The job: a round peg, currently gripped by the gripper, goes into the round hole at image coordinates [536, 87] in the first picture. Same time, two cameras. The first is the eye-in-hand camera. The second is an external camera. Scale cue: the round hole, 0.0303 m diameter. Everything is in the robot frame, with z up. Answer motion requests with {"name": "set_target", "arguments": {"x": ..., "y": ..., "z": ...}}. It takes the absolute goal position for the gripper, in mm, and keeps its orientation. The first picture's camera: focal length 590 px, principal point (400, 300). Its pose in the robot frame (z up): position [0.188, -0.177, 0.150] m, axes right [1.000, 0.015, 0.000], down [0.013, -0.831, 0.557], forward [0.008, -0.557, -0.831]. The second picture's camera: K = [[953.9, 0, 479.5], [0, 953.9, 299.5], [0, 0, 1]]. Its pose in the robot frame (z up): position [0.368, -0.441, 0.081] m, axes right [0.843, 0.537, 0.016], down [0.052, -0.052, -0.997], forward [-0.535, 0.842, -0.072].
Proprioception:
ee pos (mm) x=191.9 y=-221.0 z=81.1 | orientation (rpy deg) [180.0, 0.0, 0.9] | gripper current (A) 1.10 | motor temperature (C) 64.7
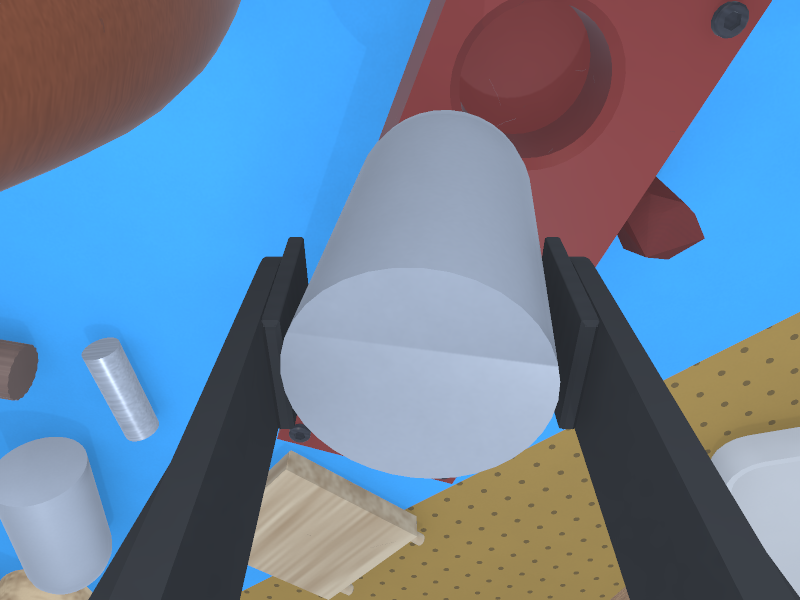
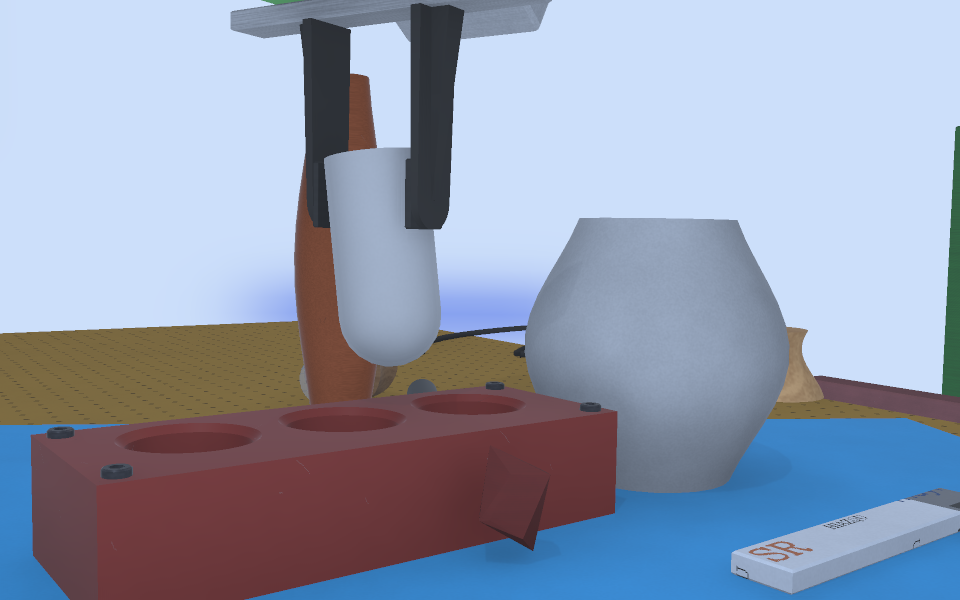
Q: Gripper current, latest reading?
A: 1.10 A

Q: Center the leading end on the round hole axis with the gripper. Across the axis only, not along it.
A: {"name": "set_target", "arguments": {"x": 209.6, "y": -208.4, "z": 81.1}}

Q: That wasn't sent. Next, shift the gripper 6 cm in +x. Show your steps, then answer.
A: Now at x=191.9 y=-221.0 z=81.1
Move by x=60.0 y=0.0 z=0.0
x: 191.9 + 60.0 = 251.9
y: -221.0 + 0.0 = -221.0
z: 81.1 + 0.0 = 81.1
Answer: {"name": "set_target", "arguments": {"x": 251.9, "y": -221.0, "z": 81.1}}
